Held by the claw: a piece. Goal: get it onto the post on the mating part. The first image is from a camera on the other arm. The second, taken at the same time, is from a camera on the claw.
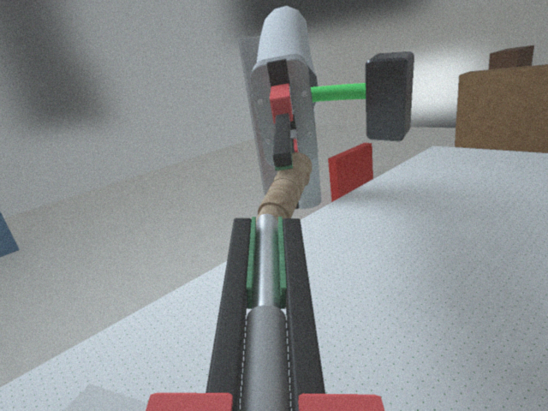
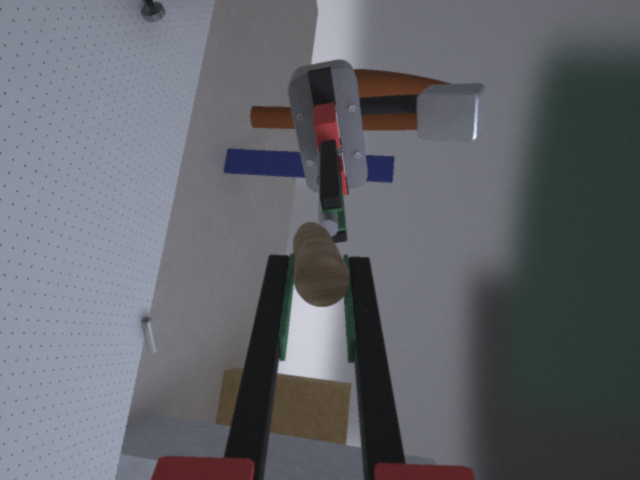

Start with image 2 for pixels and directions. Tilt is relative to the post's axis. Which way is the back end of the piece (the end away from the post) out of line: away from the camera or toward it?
Toward it
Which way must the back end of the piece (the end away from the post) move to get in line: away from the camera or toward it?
Away from the camera
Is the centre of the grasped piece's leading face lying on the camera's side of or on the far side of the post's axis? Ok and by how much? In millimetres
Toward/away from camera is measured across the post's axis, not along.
far side, 3 mm
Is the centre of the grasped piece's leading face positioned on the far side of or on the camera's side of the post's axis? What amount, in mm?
far side, 3 mm
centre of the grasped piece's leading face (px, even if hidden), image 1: [264, 234]
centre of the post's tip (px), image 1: [267, 222]
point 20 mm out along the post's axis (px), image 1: [267, 198]
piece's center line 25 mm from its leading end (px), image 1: [280, 201]
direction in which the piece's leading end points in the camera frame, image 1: [-0.32, 0.61, -0.73]
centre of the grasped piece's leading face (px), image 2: [310, 236]
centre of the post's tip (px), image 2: [328, 228]
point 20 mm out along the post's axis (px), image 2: [328, 254]
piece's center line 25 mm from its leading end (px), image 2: [314, 250]
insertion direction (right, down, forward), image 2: [0.02, -0.55, 0.84]
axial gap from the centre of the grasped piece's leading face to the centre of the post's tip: 2 mm
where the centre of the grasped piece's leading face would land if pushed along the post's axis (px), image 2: [310, 233]
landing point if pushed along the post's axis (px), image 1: [264, 237]
